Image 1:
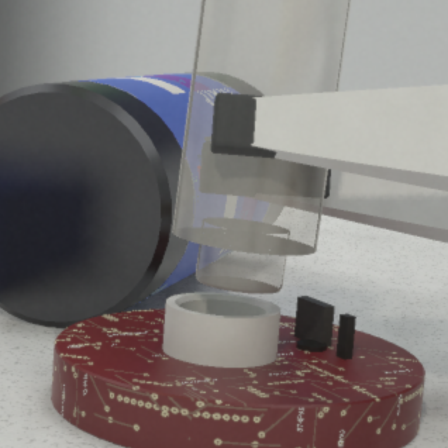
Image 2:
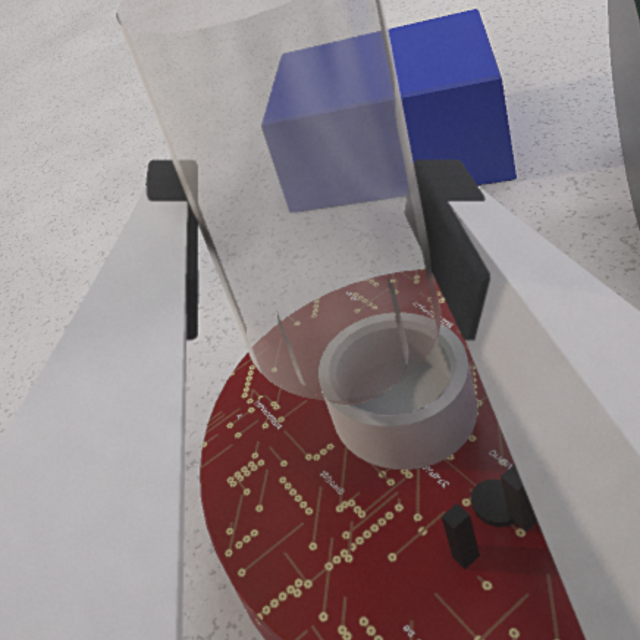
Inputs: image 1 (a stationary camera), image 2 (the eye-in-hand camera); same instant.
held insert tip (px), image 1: [238, 284]
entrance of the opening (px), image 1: [223, 305]
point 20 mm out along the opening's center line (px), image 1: [231, 205]
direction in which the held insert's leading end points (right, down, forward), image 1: [-0.13, 0.98, 0.13]
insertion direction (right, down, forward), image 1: [-0.07, 0.98, 0.16]
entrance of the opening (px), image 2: [390, 364]
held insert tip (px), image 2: [351, 358]
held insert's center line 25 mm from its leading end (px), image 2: [314, 232]
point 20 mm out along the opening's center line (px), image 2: [362, 265]
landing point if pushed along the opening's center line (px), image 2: [359, 383]
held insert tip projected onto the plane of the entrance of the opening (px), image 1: [236, 311]

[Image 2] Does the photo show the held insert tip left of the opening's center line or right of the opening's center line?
left

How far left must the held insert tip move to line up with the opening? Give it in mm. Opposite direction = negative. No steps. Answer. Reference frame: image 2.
-5

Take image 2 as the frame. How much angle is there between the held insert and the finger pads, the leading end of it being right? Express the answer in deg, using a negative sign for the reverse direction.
18

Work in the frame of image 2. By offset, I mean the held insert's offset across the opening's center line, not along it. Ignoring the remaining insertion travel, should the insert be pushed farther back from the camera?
Yes.

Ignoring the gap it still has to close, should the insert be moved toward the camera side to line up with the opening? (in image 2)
No

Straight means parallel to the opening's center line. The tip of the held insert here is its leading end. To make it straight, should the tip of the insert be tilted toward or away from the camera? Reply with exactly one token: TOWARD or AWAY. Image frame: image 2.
TOWARD

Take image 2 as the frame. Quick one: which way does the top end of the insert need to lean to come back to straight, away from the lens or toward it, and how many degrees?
Away from the lens, 3°

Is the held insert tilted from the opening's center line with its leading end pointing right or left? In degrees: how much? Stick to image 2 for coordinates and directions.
1° left
